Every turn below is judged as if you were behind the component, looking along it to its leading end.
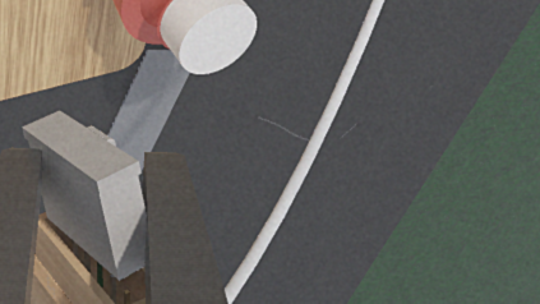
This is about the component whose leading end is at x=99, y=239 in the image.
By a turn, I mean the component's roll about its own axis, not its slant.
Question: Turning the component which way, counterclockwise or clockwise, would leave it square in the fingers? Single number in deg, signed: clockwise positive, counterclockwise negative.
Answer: 31
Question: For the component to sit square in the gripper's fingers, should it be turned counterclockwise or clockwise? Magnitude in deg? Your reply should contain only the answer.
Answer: clockwise, 31 deg
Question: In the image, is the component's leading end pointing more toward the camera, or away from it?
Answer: away
